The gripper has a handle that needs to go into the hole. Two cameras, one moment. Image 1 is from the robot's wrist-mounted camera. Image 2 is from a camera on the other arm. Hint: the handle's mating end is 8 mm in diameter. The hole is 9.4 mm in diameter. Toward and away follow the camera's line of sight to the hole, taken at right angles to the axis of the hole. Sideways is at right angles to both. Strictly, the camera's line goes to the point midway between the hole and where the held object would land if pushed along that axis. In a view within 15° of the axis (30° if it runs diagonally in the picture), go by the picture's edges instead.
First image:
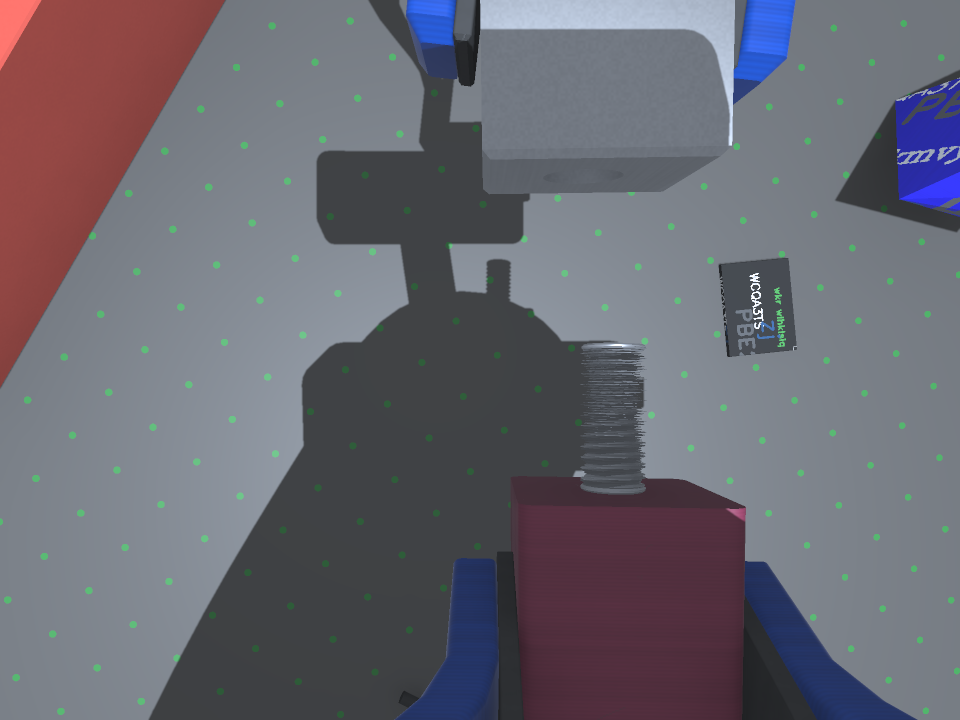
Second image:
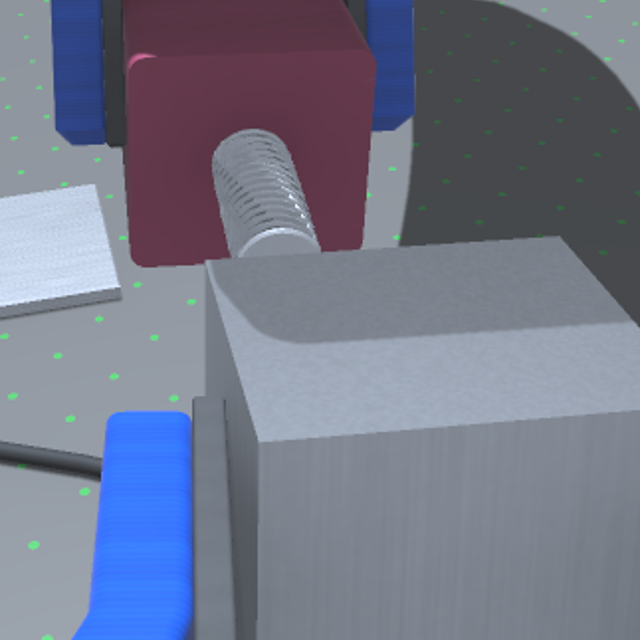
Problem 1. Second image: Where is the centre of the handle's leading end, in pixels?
(279, 268)

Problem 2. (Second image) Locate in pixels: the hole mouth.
(386, 383)

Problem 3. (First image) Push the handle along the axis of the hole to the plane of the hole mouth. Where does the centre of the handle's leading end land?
(614, 177)

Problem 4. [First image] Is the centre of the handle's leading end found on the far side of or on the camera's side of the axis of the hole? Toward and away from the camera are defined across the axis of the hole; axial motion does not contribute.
far side

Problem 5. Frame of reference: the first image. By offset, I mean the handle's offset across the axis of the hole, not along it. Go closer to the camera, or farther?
Closer.

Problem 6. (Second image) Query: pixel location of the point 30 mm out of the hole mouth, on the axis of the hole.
(299, 204)

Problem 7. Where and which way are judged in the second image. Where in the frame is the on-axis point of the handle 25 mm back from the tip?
(240, 123)

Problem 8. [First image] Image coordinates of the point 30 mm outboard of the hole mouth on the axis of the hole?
(582, 428)

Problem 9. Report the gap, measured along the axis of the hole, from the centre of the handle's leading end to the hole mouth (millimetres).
20

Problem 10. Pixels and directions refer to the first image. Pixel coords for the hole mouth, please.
(583, 176)

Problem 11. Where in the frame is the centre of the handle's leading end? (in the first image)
(613, 344)

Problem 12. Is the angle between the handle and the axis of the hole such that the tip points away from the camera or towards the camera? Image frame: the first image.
away

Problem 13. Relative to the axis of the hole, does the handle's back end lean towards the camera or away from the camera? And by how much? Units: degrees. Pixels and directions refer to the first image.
8° towards

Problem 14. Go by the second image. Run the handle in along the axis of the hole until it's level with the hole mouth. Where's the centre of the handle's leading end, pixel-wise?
(333, 400)

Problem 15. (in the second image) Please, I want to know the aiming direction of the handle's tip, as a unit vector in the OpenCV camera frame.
[0.10, 0.41, -0.91]

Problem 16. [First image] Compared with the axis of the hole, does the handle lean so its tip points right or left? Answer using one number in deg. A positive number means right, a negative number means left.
0

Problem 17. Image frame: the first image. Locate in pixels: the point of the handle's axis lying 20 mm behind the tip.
(612, 510)
